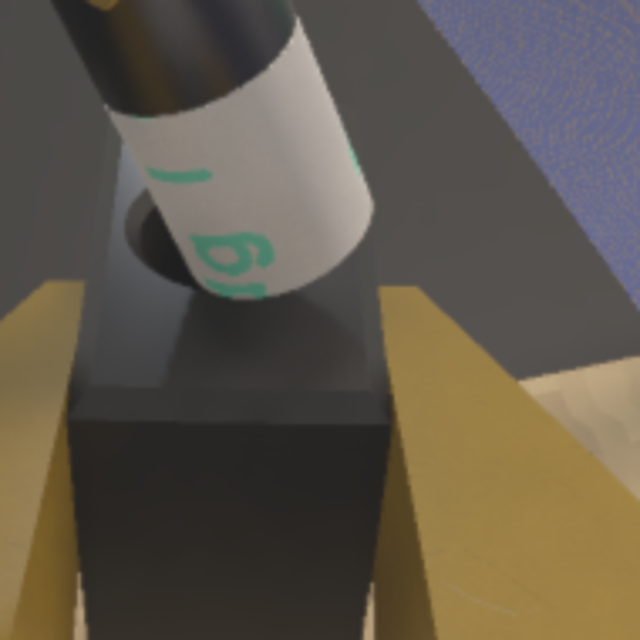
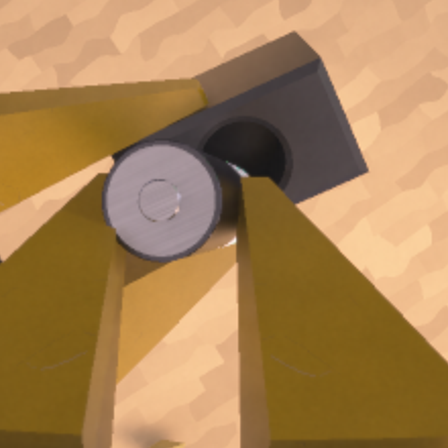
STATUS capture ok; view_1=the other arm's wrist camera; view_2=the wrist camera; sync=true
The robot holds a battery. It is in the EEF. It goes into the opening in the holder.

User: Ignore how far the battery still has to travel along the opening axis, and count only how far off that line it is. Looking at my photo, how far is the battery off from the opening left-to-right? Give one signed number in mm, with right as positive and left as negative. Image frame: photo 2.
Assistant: -7.8 mm

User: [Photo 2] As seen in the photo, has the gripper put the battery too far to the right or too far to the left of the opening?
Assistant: It has put it too far to the left.

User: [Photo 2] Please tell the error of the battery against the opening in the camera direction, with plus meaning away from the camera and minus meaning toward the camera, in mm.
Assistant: +7.5 mm

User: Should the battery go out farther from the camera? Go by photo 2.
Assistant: No

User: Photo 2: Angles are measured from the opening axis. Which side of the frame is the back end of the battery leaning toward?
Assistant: Left

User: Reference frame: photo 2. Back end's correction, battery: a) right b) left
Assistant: a

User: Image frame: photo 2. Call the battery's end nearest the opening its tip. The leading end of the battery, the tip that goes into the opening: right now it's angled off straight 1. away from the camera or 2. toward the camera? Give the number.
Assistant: 1

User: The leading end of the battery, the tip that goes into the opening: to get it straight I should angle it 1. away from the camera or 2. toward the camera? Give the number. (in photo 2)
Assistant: 2

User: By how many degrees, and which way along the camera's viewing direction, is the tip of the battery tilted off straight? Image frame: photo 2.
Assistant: 21° away from the camera
